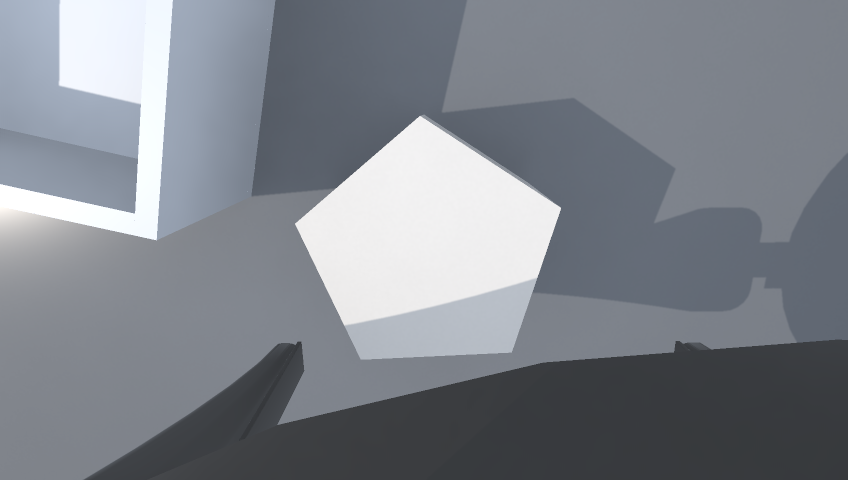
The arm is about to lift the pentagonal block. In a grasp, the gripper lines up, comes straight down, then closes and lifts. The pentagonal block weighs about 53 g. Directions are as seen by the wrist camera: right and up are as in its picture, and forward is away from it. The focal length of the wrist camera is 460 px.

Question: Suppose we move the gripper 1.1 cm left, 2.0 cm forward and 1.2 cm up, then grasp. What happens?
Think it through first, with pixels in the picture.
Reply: Open fingertips: (279, 288) and (582, 286)
Their height above the table: 1.5 cm
Way in: clear.
The fingers overlap it by 1.8 cm from their tips.
Width at the pads: 3.8 cm
Once gripped, the pads press on it about 20° from head-on.
Weight: about 53 g
Center of mass: (430, 235), 1.4 cm horizontally from the middle of where it's gripped
The pads can hold that.
Answer: It's held firmly, and lifts cleanly.

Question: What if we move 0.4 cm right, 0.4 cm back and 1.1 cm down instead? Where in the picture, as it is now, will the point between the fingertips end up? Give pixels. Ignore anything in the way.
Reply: (509, 420)

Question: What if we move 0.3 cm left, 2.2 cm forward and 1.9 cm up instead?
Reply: (461, 259)
